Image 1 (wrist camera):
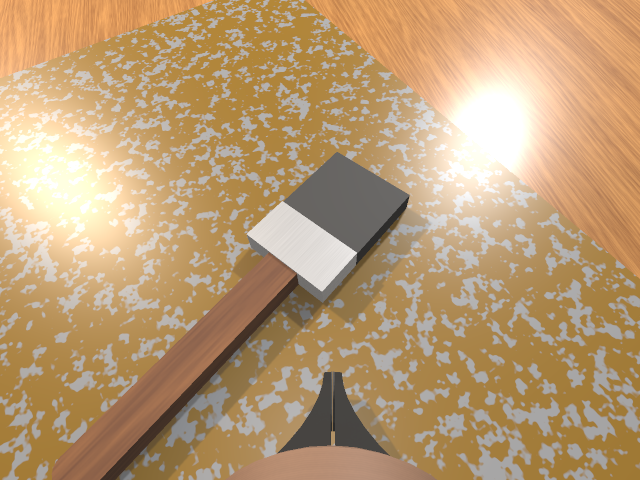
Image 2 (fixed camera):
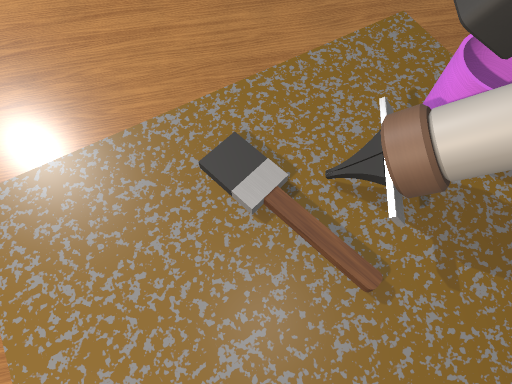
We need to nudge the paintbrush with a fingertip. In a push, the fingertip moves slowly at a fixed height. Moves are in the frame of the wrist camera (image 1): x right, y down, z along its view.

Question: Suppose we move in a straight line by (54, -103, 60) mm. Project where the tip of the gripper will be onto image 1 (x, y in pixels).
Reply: (426, 156)

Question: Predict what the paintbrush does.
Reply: It slides along with almost no turn.

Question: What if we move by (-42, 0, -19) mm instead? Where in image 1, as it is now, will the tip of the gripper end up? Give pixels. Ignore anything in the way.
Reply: (219, 392)

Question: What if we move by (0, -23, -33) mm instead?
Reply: (336, 339)

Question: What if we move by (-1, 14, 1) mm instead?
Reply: (331, 408)
